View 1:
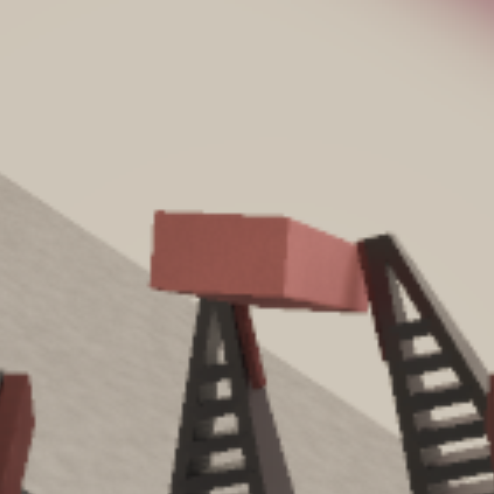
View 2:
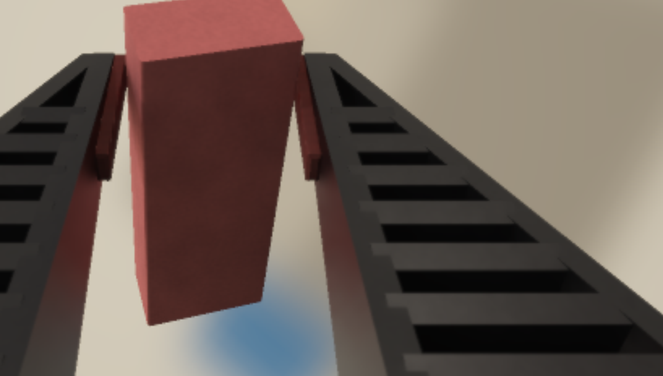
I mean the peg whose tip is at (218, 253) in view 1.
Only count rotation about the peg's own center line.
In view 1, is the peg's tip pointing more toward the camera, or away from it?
Toward
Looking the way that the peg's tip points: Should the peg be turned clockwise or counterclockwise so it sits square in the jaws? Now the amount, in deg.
Clockwise, 16 degrees
